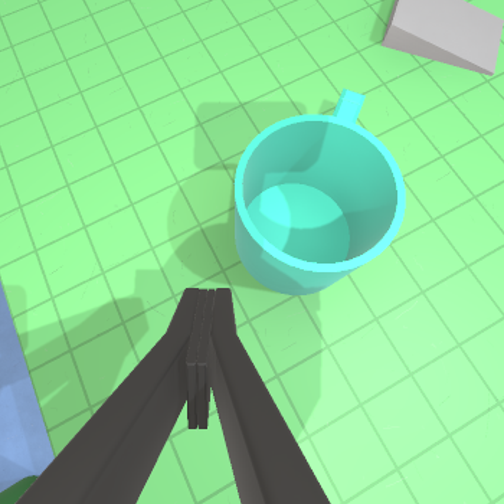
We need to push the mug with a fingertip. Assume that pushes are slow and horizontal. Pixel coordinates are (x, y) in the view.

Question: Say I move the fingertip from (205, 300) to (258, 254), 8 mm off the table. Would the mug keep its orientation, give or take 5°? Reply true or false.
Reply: true
